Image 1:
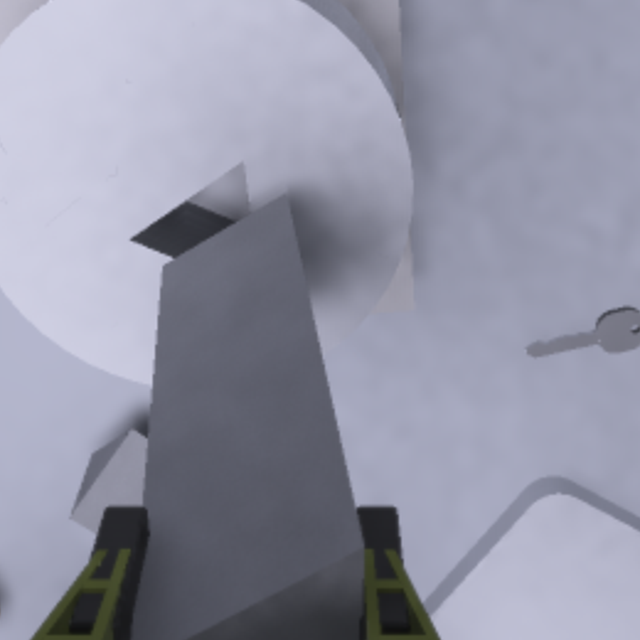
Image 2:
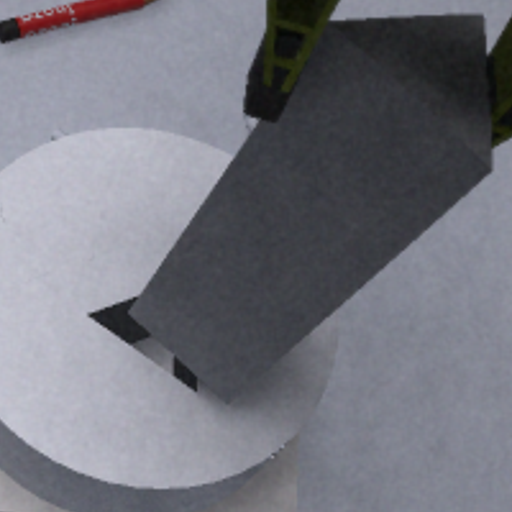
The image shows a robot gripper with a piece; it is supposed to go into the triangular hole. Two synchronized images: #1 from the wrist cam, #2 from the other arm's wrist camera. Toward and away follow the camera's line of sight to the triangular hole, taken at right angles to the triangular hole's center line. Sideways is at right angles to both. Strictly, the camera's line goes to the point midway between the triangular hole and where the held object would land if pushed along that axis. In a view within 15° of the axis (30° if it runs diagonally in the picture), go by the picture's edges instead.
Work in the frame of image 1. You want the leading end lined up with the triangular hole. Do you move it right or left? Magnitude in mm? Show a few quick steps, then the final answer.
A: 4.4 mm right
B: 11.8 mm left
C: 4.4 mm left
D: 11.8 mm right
Leading end at (246, 261), triangular hole at (211, 233)
Gap along the axis ≈ 10.2 mm
Pushed straight in, it lands at (248, 247)
Its miss has a component of 39.4 px right
Scale that way ≈ 3.33 px/mm
Offset = 39.4 / 3.33 = 11.8 mm
So: B

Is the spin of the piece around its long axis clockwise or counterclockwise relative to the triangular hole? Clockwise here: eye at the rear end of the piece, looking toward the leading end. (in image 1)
Clockwise

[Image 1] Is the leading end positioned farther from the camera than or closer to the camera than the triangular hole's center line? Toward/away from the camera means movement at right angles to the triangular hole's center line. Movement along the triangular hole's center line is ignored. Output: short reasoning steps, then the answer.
Image 1: leading end at (246, 261), triangular hole at (211, 233)
Image 2: leading end at (200, 333), triangular hole at (162, 325)
Let g be the gap along the axis, d the offset away from image 1's camera, and s the offset to the right in image 1
s ≈ 11.9 mm
In image 1 it looks 5.6 mm out along the axis: 0.41 g + 0.91 d - 0.05 s = 5.6
In image 2 it looks 2.9 mm out along the axis: 0.45 g - 0.89 d + 0.02 s = 2.9
Solving: g = 10.2 mm, d = 2.2 mm
So: Farther
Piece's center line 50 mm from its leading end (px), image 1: (254, 347)
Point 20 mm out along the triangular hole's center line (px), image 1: (204, 261)
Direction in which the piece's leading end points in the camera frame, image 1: [-0.11, -0.45, 0.88]
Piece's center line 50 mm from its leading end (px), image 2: (260, 266)
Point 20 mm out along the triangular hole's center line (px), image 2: (174, 299)
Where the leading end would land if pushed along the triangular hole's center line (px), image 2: (193, 346)

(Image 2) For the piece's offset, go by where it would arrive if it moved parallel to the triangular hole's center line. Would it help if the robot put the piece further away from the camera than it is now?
Yes

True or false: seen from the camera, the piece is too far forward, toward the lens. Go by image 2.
True

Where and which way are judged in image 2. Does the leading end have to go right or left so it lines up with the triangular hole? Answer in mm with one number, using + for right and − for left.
-12.0
